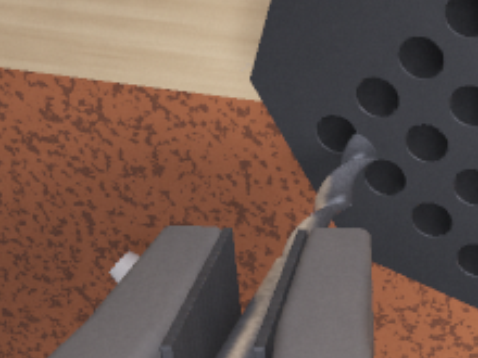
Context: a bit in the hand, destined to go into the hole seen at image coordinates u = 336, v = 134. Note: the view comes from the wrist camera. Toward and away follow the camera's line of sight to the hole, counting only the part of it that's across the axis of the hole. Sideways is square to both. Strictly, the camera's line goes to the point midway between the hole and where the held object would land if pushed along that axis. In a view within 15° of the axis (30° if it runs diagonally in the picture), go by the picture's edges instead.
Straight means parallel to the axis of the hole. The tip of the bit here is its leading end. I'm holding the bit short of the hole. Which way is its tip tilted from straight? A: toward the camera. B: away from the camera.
B

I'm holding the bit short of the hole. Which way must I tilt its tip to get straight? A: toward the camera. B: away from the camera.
A

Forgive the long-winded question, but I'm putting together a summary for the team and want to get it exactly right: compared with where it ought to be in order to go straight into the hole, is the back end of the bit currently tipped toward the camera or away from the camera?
Toward

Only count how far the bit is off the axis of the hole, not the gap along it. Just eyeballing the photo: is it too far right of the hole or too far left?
It's too far right.

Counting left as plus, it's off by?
-5.3 mm
